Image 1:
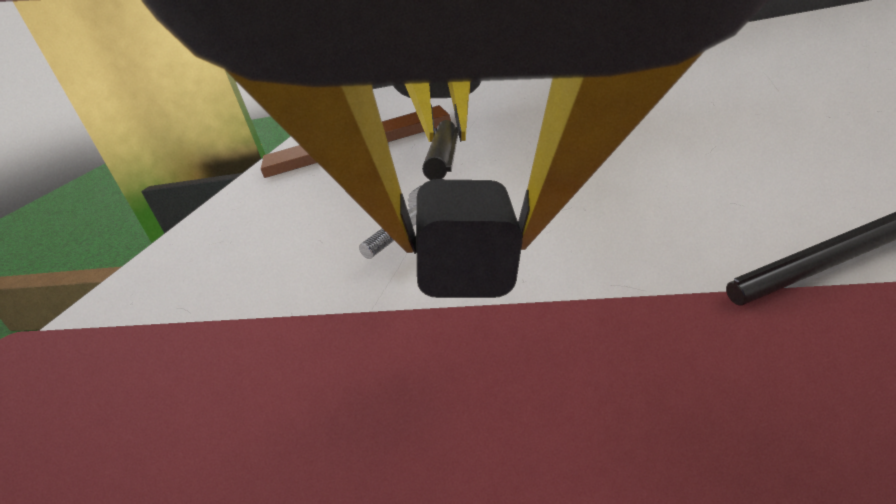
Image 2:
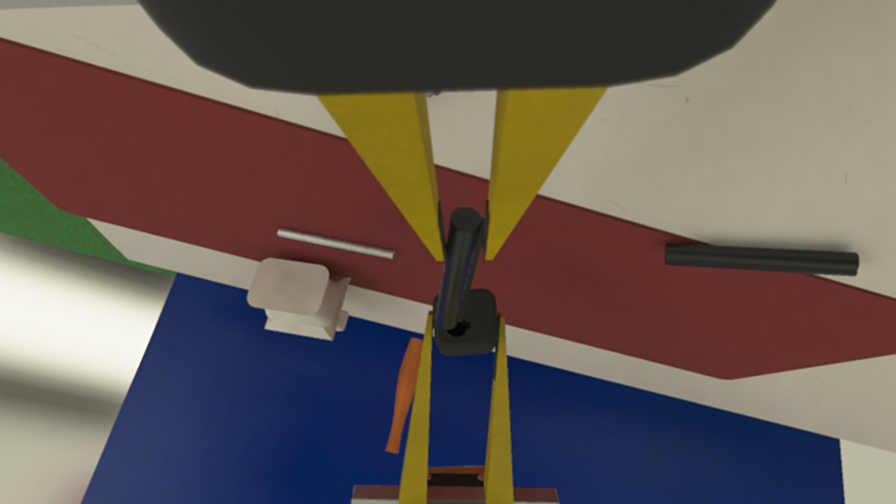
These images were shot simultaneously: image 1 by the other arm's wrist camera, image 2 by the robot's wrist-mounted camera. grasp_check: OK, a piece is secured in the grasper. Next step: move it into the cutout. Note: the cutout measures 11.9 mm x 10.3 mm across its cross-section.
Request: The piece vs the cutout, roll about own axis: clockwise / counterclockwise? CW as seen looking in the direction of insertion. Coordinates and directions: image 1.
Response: clockwise
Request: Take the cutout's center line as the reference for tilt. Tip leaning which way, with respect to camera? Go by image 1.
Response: Toward the camera.
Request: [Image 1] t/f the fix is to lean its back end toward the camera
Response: true
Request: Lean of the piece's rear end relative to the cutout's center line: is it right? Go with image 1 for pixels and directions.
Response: yes
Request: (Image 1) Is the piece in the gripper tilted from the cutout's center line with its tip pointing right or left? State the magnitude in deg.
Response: left, 5.6 deg
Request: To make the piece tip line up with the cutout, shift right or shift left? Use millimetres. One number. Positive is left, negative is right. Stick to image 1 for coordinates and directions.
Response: -3
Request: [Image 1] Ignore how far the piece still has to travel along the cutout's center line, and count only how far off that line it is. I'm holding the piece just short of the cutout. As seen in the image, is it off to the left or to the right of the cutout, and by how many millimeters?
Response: To the left, 3 mm
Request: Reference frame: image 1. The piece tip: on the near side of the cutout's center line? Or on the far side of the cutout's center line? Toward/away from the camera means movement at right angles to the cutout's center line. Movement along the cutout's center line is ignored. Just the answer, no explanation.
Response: near side
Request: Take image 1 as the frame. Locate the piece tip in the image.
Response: (434, 169)
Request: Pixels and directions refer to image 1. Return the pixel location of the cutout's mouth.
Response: (448, 202)
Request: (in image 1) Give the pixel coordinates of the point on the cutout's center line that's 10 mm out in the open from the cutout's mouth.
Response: (446, 189)
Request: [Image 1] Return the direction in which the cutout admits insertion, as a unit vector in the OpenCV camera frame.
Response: [0.06, 0.55, -0.83]
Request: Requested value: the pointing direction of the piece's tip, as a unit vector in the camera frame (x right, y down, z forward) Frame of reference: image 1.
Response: [-0.05, 0.40, -0.92]
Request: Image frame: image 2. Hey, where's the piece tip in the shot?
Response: (446, 319)
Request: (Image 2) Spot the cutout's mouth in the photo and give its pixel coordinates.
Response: (456, 326)
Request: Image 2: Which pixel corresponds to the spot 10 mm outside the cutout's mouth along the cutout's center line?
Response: (456, 322)
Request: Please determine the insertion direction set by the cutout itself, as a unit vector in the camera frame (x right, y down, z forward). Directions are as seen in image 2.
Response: [0.04, 0.32, 0.95]
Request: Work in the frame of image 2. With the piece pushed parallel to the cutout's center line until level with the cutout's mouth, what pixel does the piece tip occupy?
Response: (448, 329)
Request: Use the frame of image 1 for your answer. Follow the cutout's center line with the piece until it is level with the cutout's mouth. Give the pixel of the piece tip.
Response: (437, 199)
